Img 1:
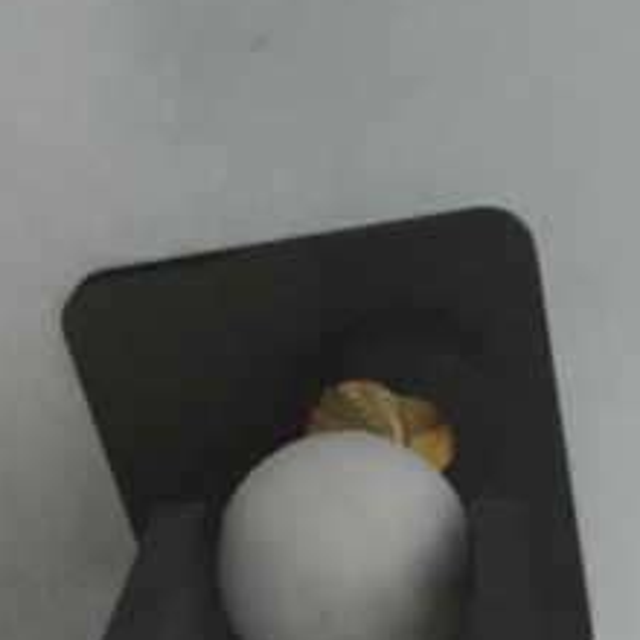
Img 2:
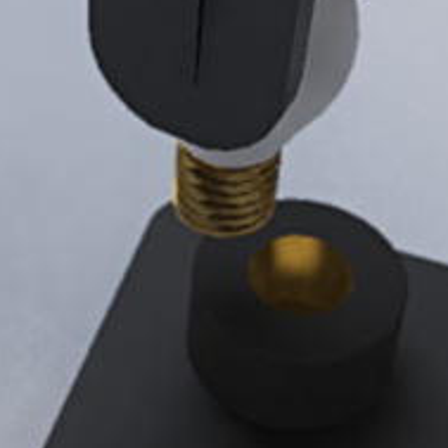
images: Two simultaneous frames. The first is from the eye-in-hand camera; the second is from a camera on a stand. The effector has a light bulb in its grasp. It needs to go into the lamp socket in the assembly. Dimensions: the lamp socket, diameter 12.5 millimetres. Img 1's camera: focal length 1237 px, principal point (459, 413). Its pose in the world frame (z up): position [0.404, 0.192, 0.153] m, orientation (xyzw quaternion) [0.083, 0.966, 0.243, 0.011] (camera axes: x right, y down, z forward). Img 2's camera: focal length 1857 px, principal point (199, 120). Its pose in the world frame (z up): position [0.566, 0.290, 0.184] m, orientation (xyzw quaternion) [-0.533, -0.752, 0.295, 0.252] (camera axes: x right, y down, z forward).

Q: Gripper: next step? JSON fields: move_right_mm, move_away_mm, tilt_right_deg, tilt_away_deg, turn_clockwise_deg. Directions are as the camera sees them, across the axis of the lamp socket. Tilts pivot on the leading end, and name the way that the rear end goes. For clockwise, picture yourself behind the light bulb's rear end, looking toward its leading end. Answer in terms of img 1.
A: {"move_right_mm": 5.5, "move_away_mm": 8.5, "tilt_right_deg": 0, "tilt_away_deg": 0, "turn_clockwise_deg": 0}
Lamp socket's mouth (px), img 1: (404, 441)
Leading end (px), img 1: (360, 425)
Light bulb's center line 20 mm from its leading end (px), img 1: (349, 522)
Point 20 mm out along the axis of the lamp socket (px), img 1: (401, 529)
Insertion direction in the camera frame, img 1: [-0.02, -0.47, 0.88]
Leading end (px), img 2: (223, 202)
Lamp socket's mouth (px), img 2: (300, 275)
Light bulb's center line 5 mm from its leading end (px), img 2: (226, 172)
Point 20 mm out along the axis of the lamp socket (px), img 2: (319, 157)
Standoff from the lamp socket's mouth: 12.1 mm
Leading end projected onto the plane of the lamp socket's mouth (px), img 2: (216, 271)
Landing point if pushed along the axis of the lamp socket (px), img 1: (365, 378)
